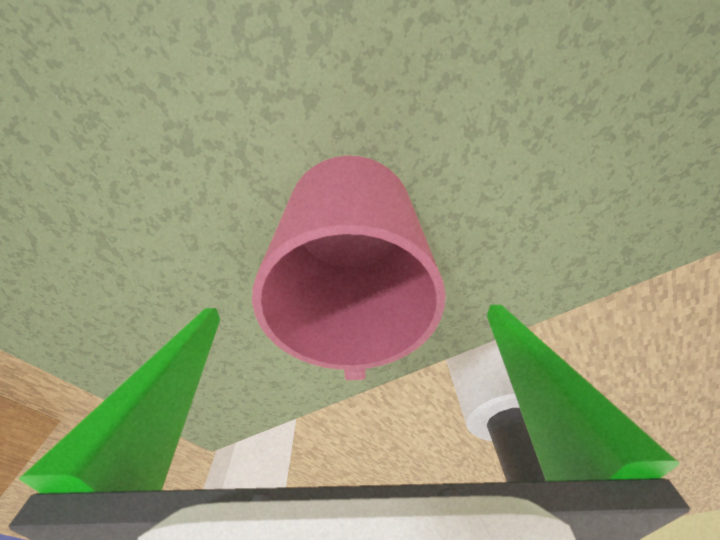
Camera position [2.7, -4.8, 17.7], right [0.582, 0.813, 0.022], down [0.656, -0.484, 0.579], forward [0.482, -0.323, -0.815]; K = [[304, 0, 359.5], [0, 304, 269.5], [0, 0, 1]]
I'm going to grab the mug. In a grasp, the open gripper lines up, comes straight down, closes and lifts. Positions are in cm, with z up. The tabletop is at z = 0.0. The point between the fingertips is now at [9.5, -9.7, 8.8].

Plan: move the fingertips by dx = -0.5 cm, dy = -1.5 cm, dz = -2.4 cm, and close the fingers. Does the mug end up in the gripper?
Yes.
